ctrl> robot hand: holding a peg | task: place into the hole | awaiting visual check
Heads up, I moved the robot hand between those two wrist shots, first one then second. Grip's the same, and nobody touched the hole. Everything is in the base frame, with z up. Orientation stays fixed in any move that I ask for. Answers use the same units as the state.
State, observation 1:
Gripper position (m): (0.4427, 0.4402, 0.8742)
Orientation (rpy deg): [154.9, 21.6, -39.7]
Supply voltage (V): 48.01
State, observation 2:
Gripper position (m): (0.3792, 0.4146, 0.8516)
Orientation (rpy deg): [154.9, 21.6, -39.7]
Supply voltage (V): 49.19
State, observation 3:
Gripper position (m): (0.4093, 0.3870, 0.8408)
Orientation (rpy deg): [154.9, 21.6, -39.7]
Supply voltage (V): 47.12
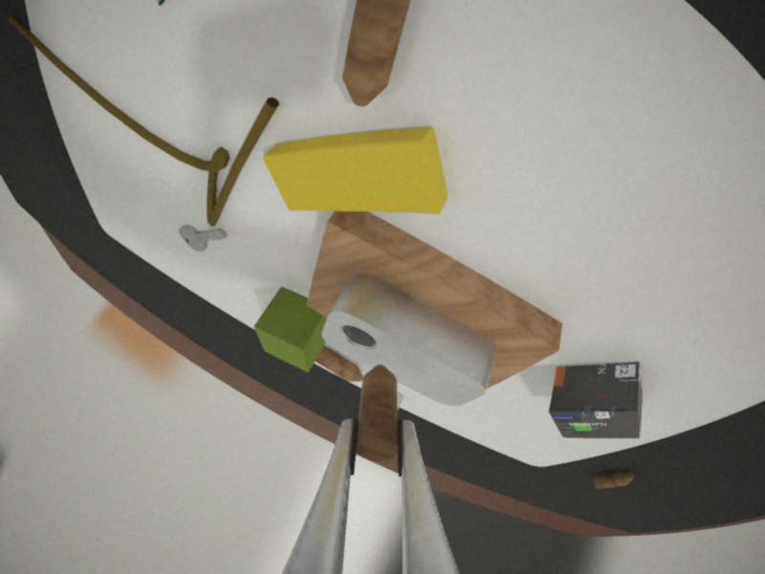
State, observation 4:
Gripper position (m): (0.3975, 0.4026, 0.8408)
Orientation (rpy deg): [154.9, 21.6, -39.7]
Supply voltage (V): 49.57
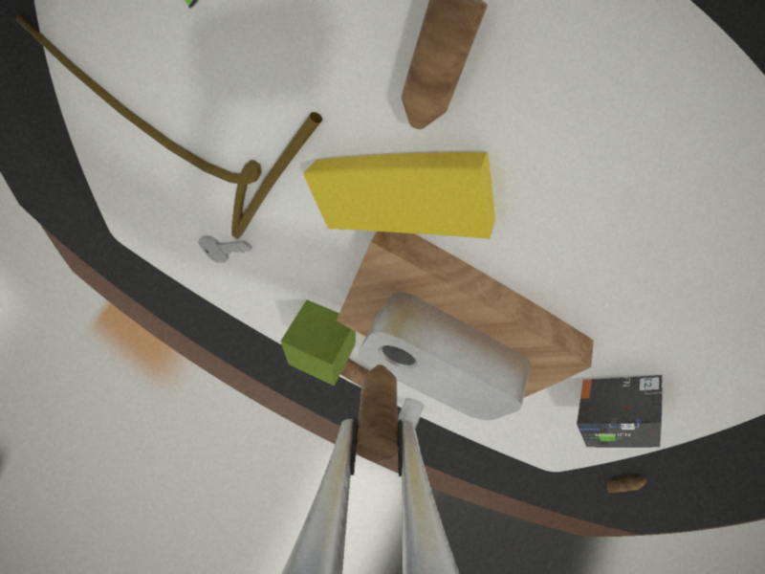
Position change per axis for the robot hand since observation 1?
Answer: (-0.0452, -0.0376, -0.0334)
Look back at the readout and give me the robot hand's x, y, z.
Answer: (0.3975, 0.4026, 0.8408)
